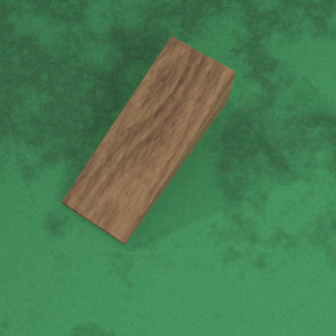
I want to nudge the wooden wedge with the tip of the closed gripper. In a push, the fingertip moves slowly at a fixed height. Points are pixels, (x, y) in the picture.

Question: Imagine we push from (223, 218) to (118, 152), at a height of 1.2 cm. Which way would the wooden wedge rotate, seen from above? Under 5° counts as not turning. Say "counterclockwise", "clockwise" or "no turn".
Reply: clockwise
